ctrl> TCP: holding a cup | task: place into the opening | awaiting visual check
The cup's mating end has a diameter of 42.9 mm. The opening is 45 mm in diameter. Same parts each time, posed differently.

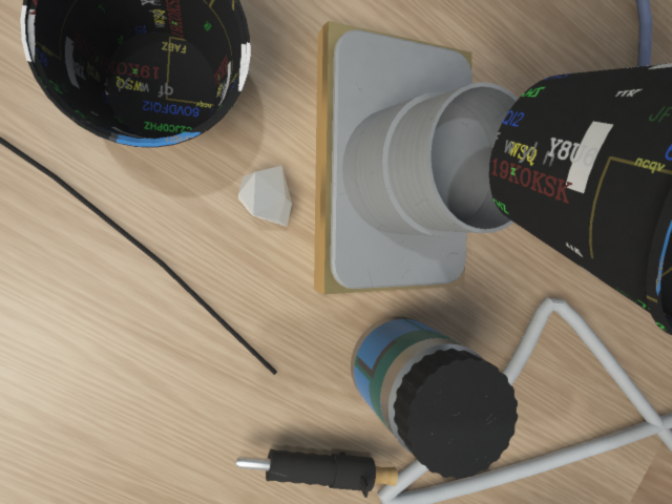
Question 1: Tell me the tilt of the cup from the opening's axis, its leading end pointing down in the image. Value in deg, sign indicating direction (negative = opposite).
-18
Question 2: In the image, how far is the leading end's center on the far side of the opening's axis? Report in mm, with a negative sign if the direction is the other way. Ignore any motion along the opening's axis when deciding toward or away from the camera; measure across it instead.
4.5

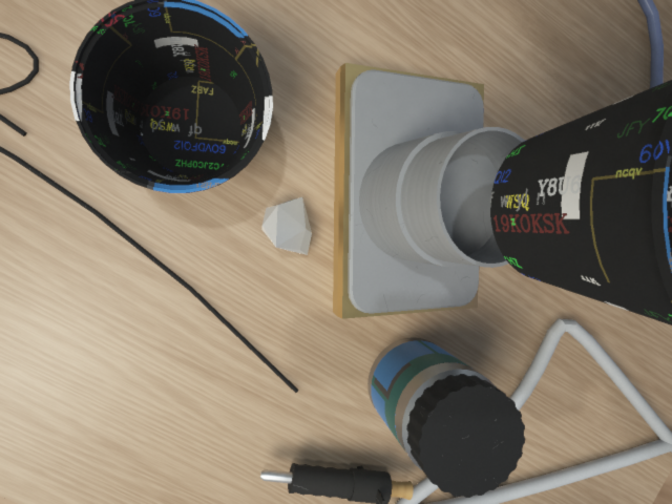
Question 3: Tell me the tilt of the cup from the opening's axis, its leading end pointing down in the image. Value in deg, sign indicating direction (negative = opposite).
1

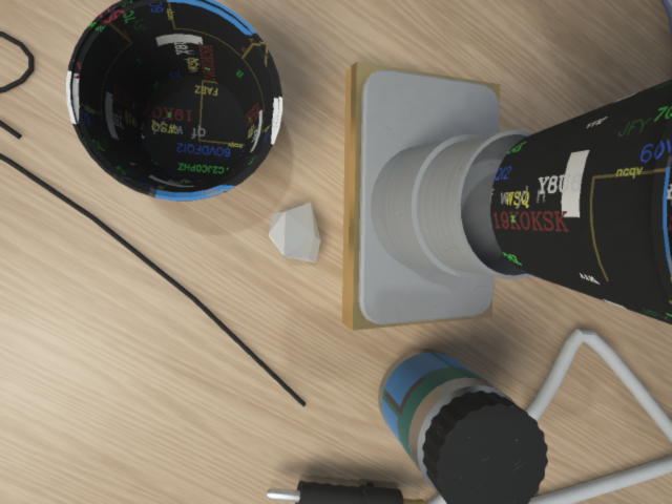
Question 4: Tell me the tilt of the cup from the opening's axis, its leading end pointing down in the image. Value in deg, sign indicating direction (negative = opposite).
0
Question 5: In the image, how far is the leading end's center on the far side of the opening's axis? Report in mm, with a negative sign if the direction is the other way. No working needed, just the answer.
0.0

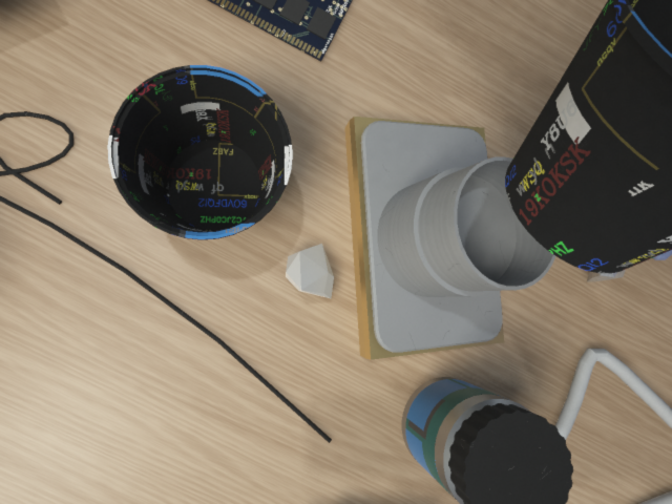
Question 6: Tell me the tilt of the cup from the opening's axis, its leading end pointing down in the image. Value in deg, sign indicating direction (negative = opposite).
26
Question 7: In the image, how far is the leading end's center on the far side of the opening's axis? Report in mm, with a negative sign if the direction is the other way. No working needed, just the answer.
-7.2

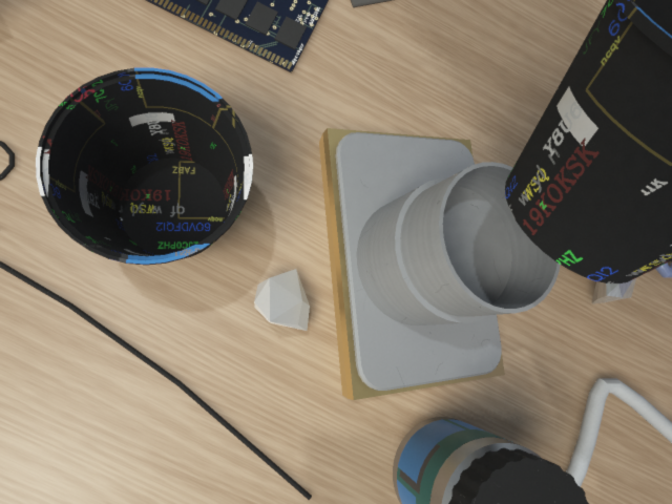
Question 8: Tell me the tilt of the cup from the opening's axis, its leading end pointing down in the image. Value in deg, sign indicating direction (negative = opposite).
26
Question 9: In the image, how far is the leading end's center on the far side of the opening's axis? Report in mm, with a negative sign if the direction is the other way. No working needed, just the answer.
7.6

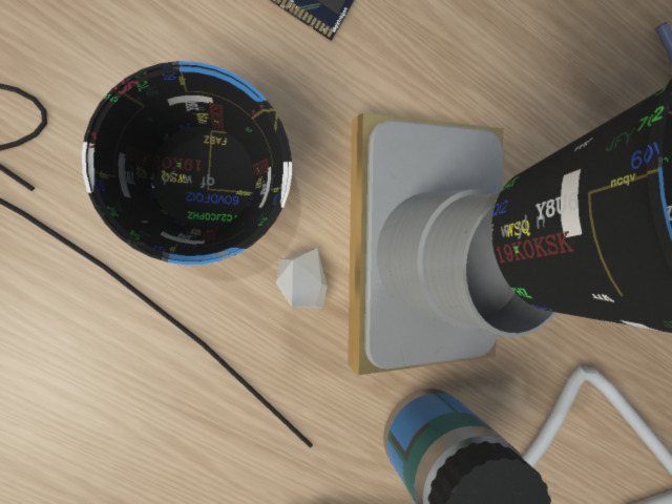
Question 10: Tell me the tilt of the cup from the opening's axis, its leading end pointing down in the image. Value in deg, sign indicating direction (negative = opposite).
11
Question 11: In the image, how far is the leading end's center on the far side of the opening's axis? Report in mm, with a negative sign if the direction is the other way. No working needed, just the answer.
-3.9
